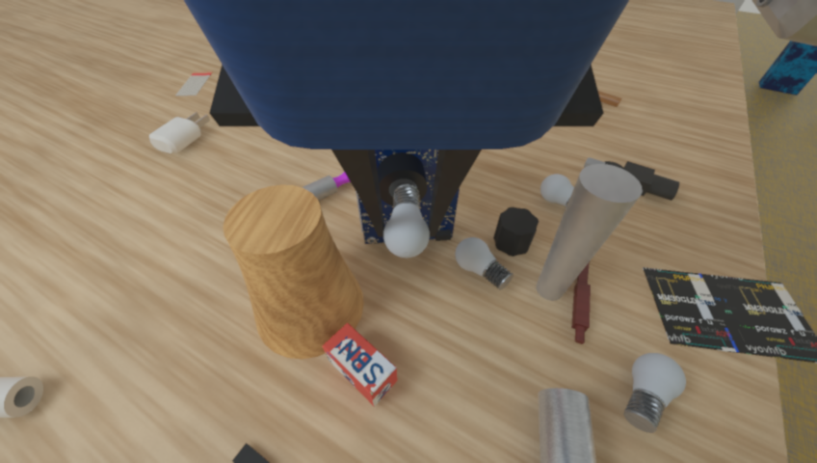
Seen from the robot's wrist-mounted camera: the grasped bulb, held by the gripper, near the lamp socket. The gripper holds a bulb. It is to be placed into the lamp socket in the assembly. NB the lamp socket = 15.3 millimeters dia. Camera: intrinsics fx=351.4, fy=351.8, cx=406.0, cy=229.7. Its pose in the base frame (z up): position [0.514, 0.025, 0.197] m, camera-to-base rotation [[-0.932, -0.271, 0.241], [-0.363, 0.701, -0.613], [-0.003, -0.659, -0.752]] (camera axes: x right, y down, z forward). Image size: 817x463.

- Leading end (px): (406, 192)
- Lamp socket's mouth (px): (402, 189)
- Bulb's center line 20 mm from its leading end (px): (406, 221)
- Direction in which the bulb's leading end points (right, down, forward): [0.00, -0.79, 0.61]
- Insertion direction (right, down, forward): [-0.09, -0.75, 0.66]
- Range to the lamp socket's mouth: 19.5 cm
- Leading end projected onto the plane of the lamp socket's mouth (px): (405, 188)
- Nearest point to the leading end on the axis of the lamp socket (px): (403, 193)

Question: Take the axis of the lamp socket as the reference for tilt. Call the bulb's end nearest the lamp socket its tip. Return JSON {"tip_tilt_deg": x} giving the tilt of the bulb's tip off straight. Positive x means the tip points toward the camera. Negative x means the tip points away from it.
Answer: {"tip_tilt_deg": 3}

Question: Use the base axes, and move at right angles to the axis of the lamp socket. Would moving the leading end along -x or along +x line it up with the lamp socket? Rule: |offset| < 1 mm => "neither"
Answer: +x

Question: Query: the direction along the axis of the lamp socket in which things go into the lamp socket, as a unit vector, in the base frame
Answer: [0.44, -0.90, 0.00]

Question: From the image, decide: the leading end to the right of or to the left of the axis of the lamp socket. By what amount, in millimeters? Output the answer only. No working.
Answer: Right, 1.8 mm

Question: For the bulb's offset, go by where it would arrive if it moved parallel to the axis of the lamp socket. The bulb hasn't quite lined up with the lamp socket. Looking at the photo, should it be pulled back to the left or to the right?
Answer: It should be pulled back to the left.

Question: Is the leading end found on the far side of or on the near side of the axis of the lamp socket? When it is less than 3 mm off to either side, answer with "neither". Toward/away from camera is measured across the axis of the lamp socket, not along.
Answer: neither

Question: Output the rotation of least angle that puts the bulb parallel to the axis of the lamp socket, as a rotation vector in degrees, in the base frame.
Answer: [3, 2, 5]

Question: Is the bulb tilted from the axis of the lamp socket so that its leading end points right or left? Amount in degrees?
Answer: Right, 5°

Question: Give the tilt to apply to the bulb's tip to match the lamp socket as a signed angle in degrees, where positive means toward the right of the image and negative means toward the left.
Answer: -5°
